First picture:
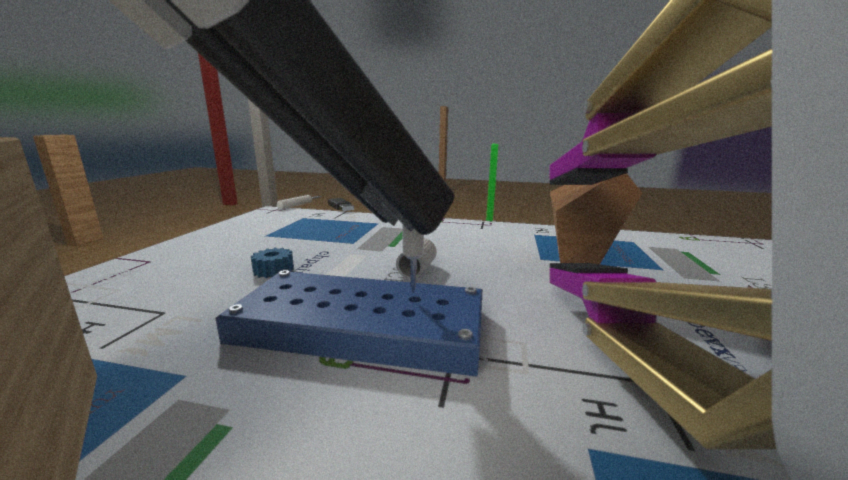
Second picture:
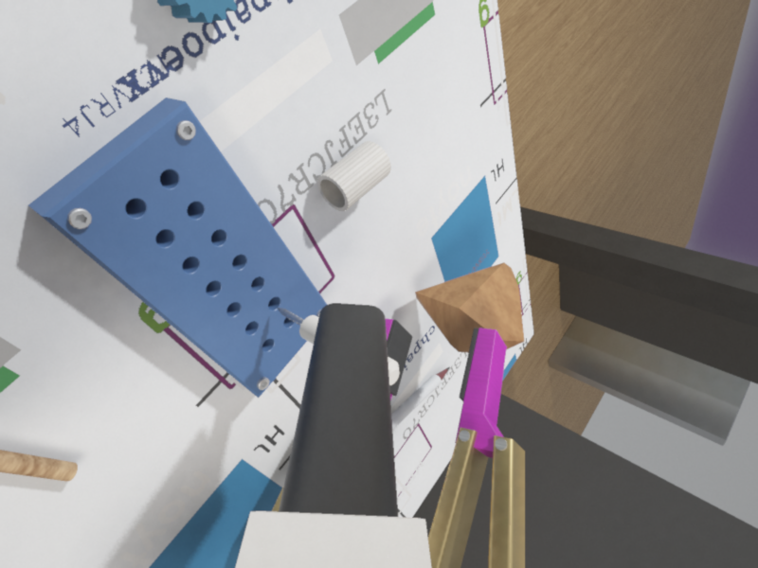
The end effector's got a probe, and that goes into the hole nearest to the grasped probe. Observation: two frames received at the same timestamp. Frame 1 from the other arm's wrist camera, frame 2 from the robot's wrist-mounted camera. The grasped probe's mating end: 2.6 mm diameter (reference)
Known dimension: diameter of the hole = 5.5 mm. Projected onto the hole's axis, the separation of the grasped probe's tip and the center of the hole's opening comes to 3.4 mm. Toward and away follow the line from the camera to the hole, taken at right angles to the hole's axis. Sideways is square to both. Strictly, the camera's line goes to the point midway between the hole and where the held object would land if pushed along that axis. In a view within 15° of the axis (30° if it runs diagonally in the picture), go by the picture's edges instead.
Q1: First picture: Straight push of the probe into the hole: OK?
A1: Yes. It's lined up and straight, so push it straight in.
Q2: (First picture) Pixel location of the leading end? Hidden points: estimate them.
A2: (413, 293)
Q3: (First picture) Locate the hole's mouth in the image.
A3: (415, 299)
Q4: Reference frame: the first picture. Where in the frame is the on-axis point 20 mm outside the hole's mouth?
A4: (415, 257)
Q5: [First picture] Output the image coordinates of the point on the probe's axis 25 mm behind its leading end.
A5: (413, 239)
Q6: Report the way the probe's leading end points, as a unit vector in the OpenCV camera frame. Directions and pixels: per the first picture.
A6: [-0.01, 0.95, 0.31]
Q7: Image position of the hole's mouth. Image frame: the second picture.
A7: (274, 303)
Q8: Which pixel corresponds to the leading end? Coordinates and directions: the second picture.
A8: (277, 308)
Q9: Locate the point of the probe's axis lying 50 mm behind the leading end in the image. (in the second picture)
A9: (372, 364)
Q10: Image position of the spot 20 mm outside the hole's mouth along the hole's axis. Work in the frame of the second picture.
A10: (307, 323)
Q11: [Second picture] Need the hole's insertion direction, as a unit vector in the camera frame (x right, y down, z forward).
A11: [-0.73, -0.33, 0.59]
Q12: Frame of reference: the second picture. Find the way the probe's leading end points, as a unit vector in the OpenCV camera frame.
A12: [-0.73, -0.33, 0.59]
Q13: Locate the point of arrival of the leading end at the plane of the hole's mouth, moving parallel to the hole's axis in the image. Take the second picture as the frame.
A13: (272, 304)
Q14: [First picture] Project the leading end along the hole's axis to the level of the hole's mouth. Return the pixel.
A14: (413, 300)
